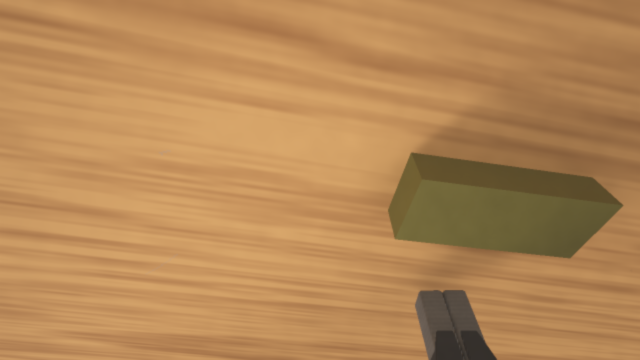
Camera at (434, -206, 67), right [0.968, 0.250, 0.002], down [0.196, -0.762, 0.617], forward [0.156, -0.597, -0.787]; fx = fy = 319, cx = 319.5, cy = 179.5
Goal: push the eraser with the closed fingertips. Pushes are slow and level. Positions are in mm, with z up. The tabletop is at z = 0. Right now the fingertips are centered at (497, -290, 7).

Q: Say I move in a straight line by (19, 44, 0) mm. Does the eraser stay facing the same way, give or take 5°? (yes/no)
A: no

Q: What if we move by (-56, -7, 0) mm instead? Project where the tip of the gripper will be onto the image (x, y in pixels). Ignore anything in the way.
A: (269, 284)
